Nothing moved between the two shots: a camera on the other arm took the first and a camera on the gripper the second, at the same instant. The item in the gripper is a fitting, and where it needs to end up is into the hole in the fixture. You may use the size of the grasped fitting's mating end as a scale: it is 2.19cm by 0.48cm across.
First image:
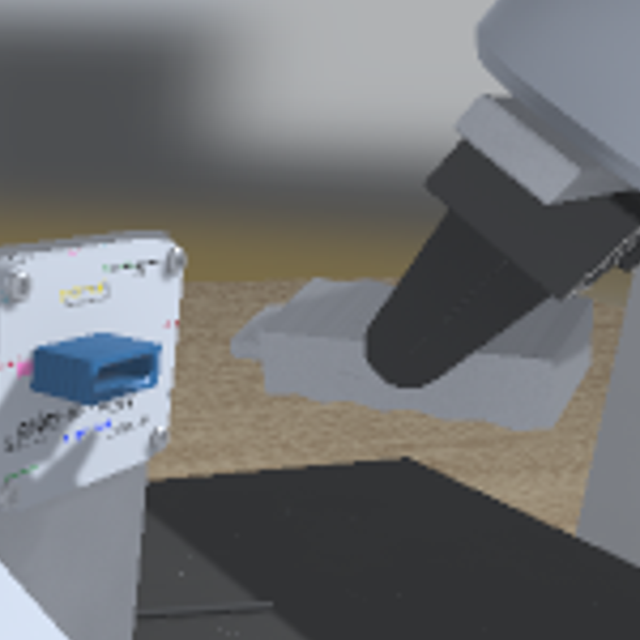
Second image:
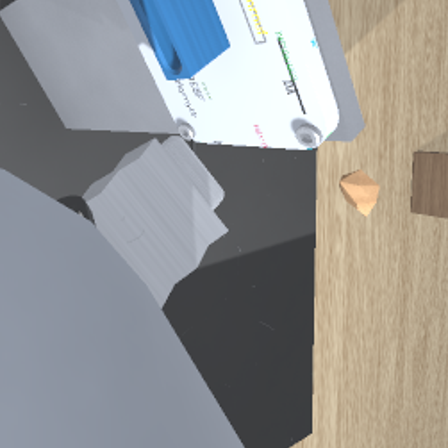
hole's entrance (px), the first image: [126, 374]
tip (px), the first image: [250, 330]
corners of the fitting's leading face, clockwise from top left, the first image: [228, 341], [269, 302], [271, 319], [231, 358]
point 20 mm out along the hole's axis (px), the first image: [203, 392]
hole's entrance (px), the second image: [158, 33]
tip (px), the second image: [198, 166]
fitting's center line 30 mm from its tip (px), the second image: [123, 241]
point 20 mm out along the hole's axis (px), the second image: [102, 72]
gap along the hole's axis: 12 mm
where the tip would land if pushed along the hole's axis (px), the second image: [226, 140]
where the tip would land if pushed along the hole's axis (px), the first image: [206, 321]
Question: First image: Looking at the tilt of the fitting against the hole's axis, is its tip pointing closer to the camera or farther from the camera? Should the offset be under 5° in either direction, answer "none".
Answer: none
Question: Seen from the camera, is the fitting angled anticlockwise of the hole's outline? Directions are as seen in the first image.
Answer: Yes
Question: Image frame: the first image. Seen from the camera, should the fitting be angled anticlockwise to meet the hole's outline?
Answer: No
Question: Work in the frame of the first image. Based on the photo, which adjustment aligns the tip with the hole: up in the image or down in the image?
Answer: down
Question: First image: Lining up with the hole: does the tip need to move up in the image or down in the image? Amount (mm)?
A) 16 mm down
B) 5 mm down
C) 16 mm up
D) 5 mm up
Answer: A
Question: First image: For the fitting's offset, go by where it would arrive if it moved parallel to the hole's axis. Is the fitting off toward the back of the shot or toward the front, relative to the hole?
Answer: Toward the back
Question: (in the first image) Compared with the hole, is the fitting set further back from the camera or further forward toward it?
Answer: Further back
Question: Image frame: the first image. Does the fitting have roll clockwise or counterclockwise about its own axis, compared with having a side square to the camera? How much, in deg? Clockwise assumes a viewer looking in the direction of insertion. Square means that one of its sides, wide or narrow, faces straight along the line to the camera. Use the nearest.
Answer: counterclockwise, 30°
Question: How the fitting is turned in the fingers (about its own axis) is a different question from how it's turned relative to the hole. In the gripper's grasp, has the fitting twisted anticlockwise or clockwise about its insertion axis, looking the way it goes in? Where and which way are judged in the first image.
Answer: Anticlockwise
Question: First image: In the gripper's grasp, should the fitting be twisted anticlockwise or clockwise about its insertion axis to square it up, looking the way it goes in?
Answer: Clockwise
